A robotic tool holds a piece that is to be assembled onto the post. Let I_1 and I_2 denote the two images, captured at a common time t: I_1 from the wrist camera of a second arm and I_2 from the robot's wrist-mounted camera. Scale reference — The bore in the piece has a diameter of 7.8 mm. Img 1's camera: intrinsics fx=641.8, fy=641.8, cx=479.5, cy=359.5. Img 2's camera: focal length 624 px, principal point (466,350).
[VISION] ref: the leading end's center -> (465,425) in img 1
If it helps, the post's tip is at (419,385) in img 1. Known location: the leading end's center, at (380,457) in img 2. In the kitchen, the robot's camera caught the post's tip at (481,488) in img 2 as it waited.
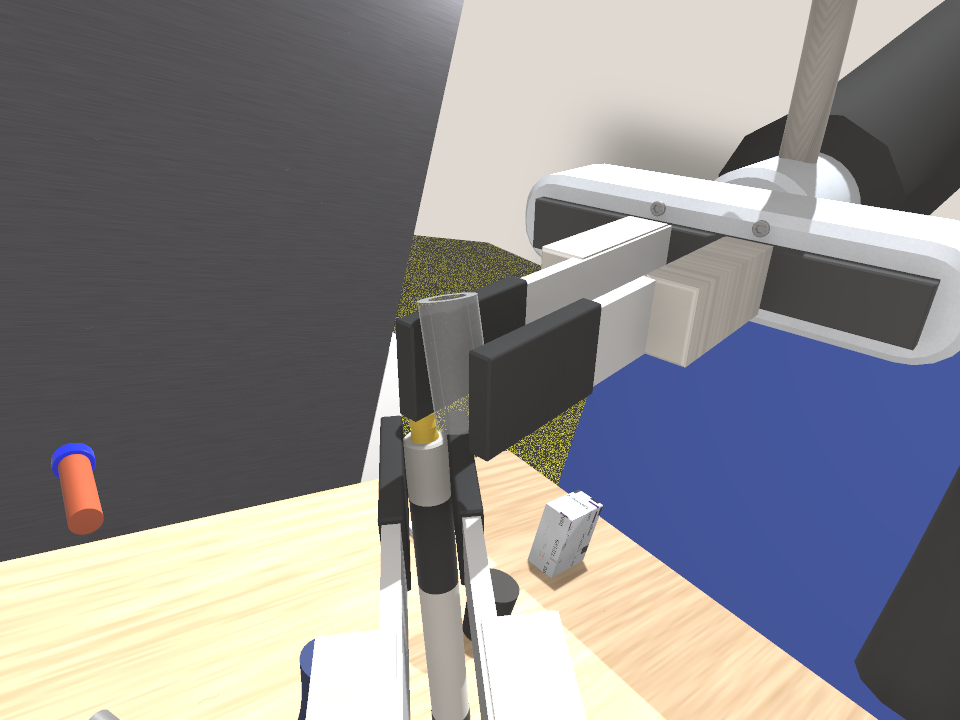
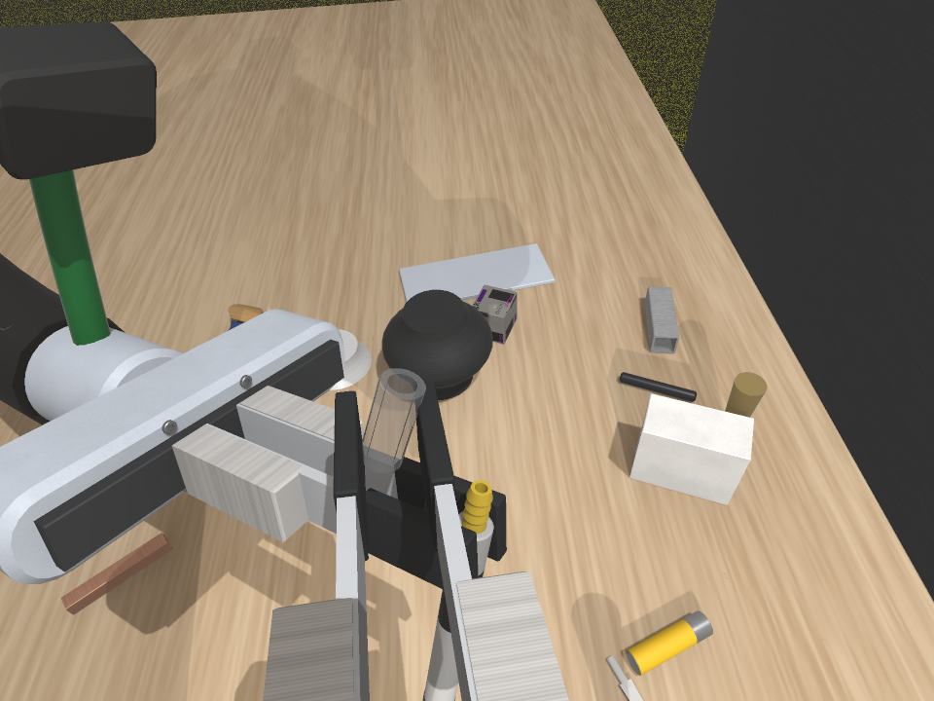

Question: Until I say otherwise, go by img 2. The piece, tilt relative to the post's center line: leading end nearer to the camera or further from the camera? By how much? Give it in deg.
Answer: 1° further
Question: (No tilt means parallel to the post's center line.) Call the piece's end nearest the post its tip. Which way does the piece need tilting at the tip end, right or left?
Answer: Right
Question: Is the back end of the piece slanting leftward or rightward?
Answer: It slants rightward.
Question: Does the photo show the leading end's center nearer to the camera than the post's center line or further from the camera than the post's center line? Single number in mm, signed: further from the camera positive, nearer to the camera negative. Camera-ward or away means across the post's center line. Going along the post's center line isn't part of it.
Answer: 5.4
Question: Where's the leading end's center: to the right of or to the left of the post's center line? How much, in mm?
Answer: 28.8 mm left
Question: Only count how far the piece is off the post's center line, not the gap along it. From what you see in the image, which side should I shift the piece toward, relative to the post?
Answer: The right
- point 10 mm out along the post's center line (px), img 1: (416,347)
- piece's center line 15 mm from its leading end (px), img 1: (455,356)
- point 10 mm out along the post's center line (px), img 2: (486,461)
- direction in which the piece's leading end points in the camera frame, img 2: [-0.28, 0.79, 0.55]
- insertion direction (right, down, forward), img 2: [-0.13, 0.83, 0.55]
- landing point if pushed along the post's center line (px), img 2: (380,460)
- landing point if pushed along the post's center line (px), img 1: (466,430)
